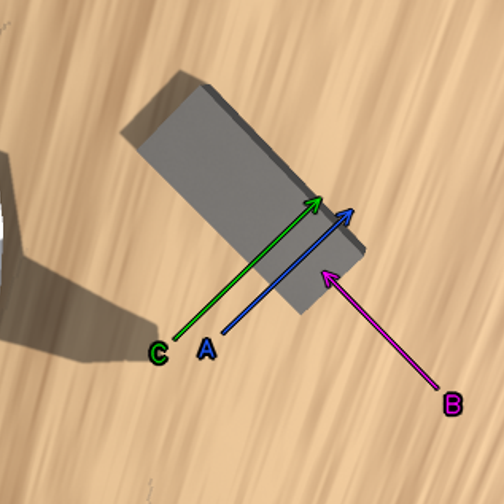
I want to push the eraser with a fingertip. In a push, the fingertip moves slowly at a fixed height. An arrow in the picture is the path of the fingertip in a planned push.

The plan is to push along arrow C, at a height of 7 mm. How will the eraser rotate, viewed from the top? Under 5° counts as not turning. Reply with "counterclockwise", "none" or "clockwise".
counterclockwise
